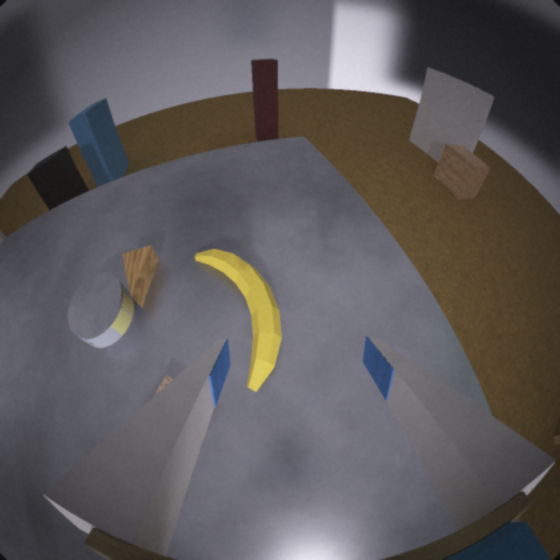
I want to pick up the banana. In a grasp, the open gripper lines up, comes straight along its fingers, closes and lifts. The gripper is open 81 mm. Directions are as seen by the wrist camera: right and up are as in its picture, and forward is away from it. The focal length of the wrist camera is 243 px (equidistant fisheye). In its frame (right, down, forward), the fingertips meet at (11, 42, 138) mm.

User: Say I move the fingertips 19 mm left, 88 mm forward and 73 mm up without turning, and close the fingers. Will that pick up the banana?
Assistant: No
